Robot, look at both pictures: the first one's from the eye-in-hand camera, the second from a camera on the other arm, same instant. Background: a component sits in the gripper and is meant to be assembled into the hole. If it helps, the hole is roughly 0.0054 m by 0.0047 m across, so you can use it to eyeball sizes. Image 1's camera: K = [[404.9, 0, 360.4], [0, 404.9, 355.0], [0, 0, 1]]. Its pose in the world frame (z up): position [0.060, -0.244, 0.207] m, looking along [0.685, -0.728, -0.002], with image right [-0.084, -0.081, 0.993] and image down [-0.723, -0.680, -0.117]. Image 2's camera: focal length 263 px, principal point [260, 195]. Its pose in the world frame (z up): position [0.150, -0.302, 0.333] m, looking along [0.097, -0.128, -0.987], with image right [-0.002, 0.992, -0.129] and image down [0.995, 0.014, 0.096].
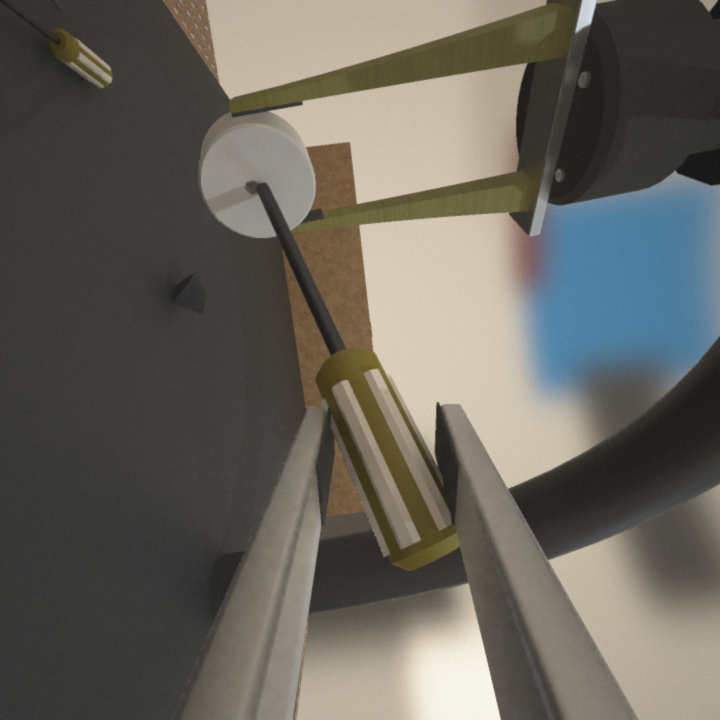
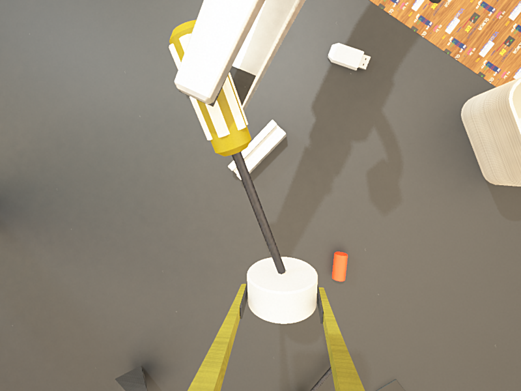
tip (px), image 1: [262, 187]
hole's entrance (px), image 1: [252, 188]
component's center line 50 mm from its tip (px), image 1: [309, 288]
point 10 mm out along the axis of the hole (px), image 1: [253, 200]
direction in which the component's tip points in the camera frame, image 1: [-0.40, -0.82, 0.41]
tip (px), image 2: [282, 271]
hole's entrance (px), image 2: [282, 269]
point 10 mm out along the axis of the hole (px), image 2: [282, 255]
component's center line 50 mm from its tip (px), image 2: [254, 200]
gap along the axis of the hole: 0.9 mm
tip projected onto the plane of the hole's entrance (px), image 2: [282, 273]
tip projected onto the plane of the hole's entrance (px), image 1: [262, 186]
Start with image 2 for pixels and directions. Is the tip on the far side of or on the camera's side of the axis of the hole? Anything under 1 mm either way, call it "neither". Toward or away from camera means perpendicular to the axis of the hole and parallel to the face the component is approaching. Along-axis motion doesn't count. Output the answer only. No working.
camera's side
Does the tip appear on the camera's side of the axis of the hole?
yes
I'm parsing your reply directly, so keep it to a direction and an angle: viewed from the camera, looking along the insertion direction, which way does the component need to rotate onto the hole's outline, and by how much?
counterclockwise 8°
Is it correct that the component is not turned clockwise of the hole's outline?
No
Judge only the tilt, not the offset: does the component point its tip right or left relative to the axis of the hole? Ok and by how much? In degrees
right, 18 degrees
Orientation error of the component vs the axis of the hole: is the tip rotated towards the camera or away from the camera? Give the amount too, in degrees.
away, 10 degrees
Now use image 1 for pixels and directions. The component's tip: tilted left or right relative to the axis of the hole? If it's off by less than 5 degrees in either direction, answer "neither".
left
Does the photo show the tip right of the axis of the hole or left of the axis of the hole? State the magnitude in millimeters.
right, 3.8 mm
